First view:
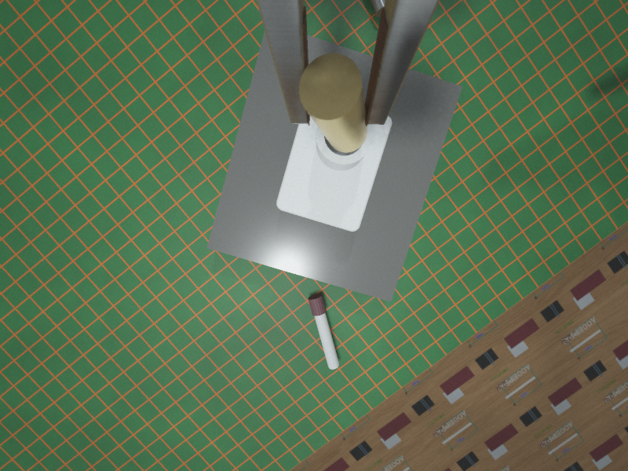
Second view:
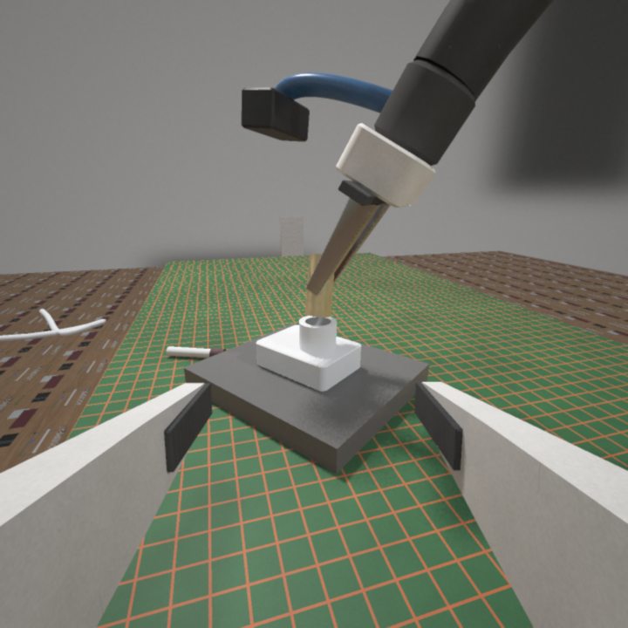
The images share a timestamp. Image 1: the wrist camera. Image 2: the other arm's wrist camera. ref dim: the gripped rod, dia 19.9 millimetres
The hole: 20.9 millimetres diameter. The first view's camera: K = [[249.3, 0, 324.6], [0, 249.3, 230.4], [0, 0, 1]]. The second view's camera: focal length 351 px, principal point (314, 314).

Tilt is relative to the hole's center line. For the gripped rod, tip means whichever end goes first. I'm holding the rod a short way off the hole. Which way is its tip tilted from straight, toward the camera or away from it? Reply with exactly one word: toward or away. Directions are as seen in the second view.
toward

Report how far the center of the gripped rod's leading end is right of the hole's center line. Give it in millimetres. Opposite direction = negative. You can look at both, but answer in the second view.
0

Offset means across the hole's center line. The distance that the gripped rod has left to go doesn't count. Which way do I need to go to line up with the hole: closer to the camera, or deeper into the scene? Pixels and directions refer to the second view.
Deeper into the scene.

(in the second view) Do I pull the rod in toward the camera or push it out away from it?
Push it out away from the camera, 1 mm.
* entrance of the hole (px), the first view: (344, 135)
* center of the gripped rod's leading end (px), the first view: (347, 131)
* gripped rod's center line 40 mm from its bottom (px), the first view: (333, 96)
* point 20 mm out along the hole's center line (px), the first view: (348, 121)
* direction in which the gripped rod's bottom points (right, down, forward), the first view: [0.20, -0.09, 0.98]
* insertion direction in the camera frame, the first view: [-0.02, -0.09, 1.00]
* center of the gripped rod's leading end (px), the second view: (317, 315)
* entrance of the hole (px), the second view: (318, 321)
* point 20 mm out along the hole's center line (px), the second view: (318, 296)
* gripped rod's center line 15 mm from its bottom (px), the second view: (319, 296)
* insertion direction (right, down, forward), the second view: [0.00, 0.95, 0.32]
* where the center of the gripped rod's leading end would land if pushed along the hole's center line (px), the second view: (317, 321)
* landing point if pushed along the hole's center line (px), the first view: (346, 135)

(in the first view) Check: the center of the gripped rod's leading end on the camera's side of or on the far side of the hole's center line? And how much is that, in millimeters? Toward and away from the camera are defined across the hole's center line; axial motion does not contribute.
0 mm

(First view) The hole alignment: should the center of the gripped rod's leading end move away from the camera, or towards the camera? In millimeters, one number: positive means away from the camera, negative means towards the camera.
0
